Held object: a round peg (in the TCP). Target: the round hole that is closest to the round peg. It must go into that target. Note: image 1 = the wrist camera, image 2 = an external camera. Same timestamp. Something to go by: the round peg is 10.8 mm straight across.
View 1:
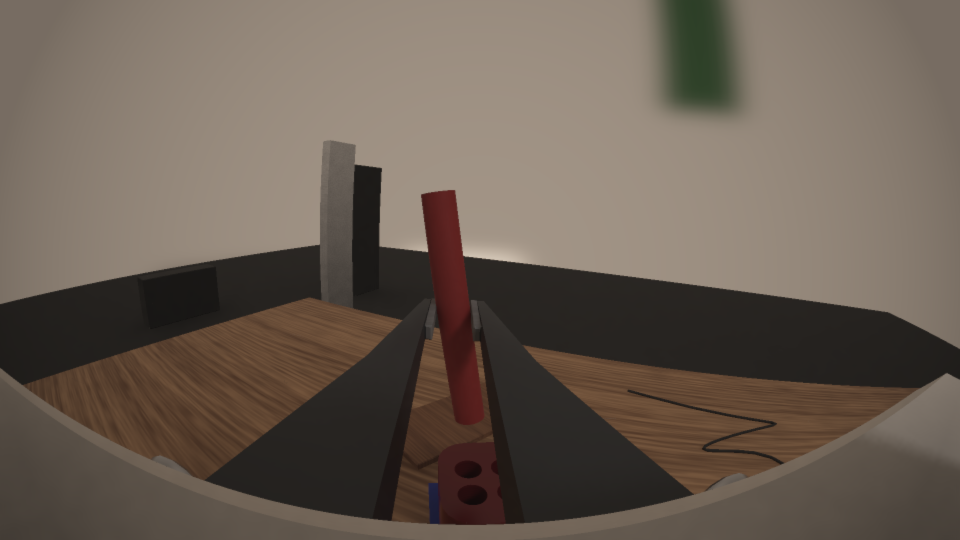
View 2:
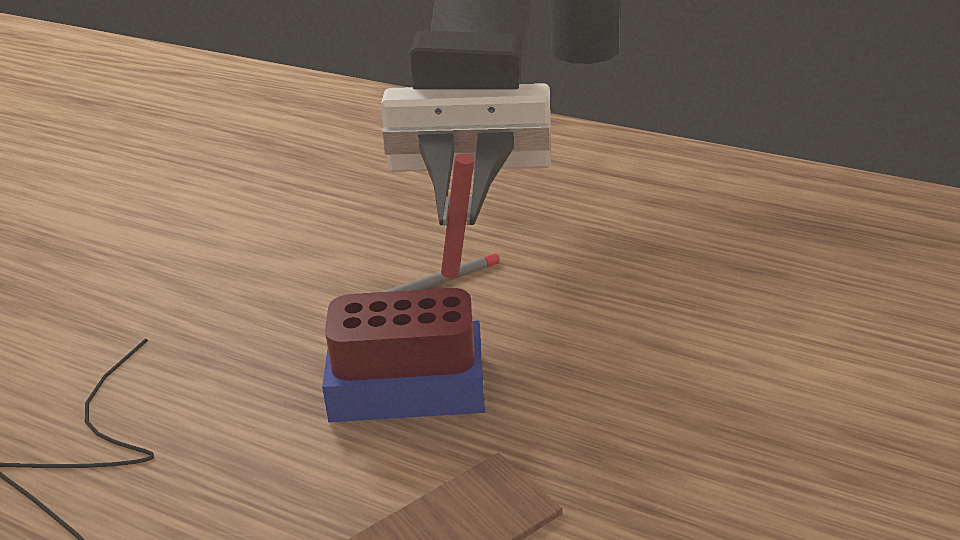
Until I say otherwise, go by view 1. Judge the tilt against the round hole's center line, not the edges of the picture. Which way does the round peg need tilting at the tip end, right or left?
Left
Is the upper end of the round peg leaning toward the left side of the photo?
Yes
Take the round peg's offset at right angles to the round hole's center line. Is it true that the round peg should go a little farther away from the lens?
Yes
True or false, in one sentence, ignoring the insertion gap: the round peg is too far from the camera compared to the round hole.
False, it is not too far from the camera.
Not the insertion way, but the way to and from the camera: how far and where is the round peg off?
4 mm too close to the camera
